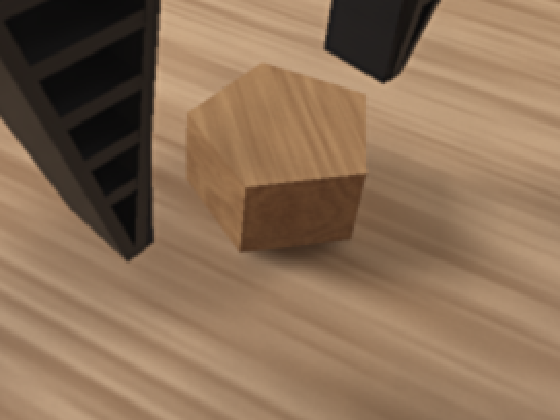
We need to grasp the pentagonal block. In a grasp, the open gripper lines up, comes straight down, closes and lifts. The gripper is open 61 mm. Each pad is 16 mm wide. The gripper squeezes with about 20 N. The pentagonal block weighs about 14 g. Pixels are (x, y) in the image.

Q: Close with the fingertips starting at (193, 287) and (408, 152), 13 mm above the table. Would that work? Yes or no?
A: No
